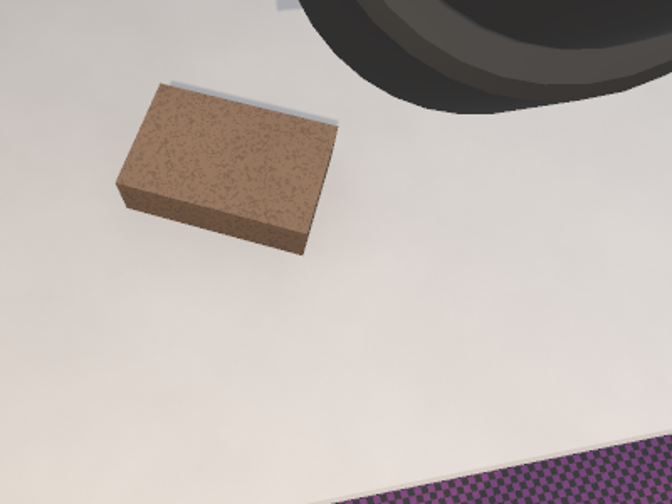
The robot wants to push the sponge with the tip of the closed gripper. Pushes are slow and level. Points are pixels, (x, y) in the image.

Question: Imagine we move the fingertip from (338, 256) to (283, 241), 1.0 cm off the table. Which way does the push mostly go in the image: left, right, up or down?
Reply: left

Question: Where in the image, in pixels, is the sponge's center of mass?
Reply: (230, 168)

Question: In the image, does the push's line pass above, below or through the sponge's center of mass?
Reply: Below it

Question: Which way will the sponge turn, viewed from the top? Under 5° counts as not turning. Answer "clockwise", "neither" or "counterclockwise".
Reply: clockwise
